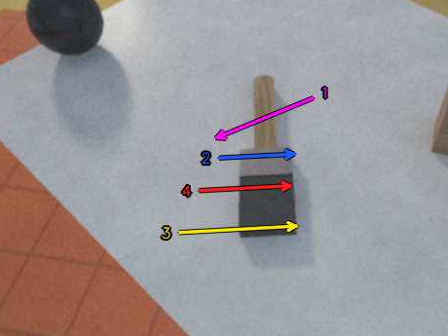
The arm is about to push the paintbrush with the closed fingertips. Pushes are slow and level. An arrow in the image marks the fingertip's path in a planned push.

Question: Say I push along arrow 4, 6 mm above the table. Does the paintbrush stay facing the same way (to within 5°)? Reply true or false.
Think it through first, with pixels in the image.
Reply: The push goes from (199, 190) to (290, 185).
In the image, it goes mostly right.
The center of mass is at (266, 158).
The push's line passes below the center of mass.
Pushing right, below the center of mass, turns it counterclockwise.
Answer: false
